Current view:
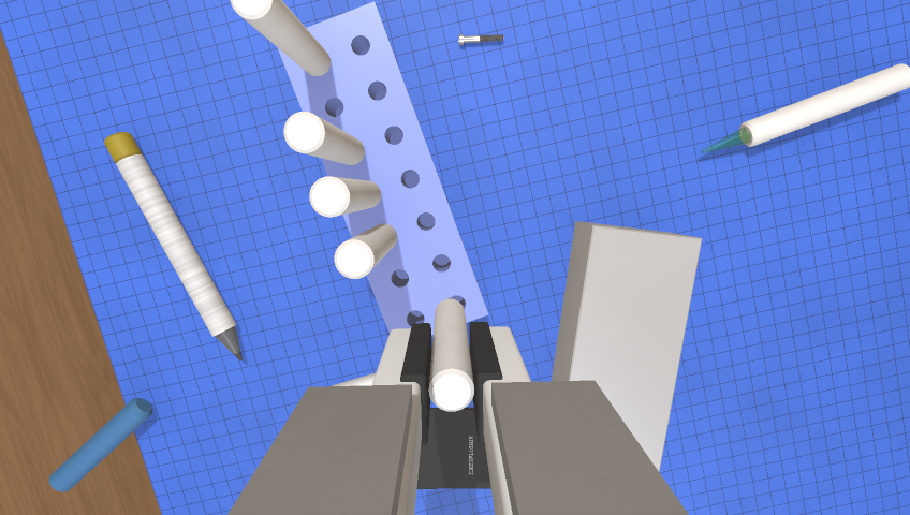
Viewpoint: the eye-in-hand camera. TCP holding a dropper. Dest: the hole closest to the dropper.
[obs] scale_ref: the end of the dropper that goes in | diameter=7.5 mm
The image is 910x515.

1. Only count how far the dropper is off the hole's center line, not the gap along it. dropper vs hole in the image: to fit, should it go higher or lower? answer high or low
low
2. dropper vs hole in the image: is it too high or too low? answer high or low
high
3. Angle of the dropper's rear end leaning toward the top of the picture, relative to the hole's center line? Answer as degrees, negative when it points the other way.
-2
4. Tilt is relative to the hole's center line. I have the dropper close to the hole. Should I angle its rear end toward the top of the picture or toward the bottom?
Top
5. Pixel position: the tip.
(449, 299)
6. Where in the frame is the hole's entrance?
(456, 304)
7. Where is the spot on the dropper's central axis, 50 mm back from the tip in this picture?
(450, 335)
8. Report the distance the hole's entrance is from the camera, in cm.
23.5 cm
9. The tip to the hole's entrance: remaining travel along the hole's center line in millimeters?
Unclear when looking along the axis: roughly 0 to 16 mm. A side view would settle it.
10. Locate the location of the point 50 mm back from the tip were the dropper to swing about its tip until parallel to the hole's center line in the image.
(450, 329)
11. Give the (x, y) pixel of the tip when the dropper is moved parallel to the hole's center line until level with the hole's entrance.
(449, 298)
